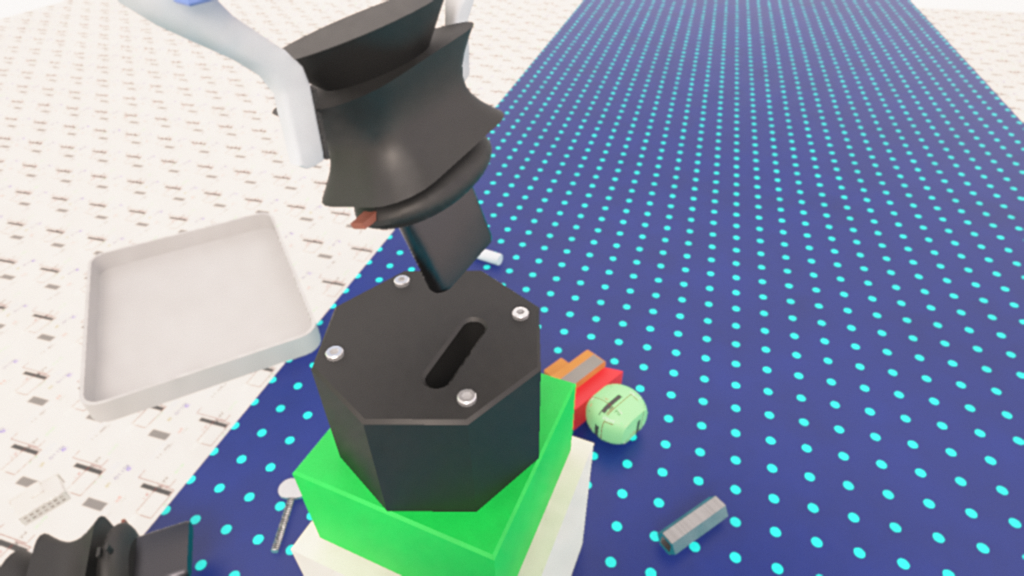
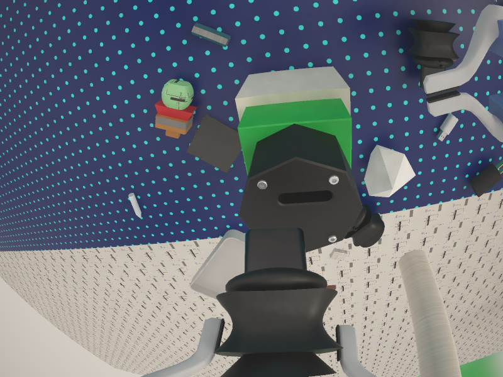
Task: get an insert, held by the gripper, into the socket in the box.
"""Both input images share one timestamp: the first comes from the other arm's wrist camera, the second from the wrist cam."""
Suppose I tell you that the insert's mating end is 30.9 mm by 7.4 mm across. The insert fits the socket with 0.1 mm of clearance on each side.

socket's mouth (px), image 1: (456, 350)
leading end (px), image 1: (462, 263)
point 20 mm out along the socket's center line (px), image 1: (450, 301)
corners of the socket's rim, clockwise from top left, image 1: (467, 317), (488, 323), (443, 388), (420, 381)
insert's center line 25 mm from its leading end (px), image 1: (432, 194)
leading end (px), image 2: (274, 231)
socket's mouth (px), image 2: (305, 198)
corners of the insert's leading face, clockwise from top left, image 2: (246, 229), (302, 227), (300, 233), (247, 235)
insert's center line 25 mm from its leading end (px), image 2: (276, 276)
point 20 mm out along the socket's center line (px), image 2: (306, 222)
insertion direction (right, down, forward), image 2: [0.12, -0.59, 0.80]
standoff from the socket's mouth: 20 mm
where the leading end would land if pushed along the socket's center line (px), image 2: (276, 206)
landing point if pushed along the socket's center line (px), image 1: (467, 312)
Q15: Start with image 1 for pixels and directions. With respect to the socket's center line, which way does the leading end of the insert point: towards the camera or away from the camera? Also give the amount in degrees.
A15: 5.7 degrees towards
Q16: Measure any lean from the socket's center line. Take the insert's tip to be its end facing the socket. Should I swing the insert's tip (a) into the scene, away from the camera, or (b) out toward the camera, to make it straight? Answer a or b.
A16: a
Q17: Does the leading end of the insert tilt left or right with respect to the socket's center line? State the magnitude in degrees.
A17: 16.1 degrees right
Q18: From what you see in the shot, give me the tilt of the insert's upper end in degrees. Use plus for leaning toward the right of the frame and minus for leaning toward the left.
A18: -16.1°
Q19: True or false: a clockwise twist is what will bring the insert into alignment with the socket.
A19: False
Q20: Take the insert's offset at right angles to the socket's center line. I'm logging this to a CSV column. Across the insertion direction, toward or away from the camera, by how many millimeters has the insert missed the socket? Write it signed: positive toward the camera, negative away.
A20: -17
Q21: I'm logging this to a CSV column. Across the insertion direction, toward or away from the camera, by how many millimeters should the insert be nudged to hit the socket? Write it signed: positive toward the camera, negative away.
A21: 17
